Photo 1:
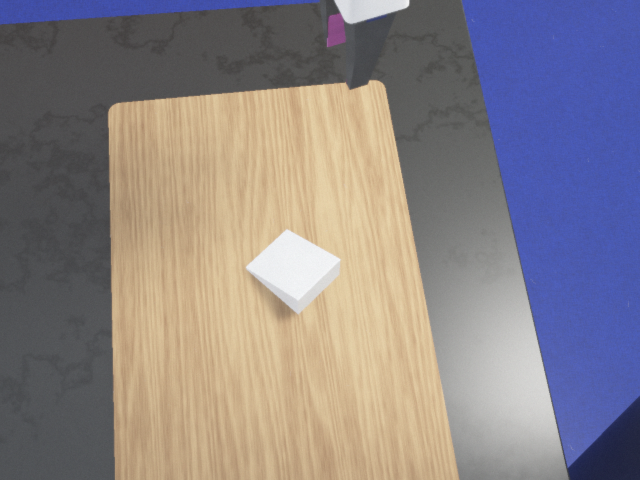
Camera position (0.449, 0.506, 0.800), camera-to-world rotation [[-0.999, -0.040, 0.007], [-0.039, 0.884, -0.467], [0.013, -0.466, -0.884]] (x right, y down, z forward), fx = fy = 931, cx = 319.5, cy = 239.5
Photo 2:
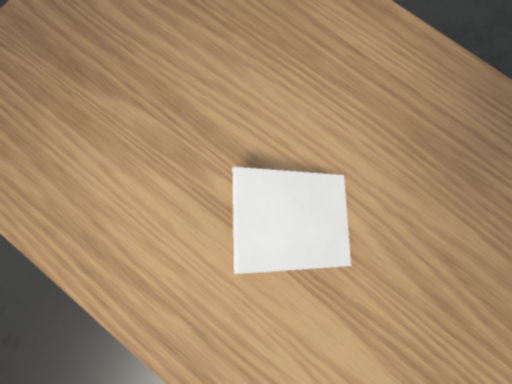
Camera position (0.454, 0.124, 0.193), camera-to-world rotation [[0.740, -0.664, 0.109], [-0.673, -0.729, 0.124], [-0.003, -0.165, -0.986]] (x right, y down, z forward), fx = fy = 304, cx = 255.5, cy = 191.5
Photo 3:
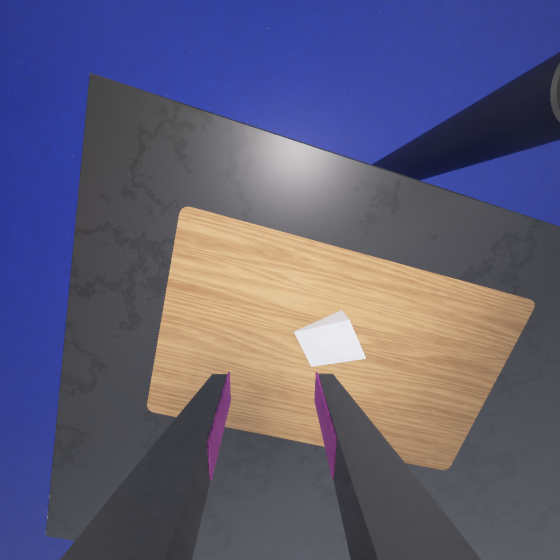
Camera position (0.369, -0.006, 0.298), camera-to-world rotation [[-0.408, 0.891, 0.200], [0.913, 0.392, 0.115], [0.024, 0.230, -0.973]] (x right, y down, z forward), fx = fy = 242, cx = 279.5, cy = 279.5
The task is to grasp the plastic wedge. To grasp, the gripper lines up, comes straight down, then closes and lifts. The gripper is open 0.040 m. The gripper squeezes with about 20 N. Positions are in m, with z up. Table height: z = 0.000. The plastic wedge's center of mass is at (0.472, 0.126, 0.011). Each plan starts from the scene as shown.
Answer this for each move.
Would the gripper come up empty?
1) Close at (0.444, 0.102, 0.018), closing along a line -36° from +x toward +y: Yes
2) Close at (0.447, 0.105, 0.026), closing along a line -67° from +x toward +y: Yes
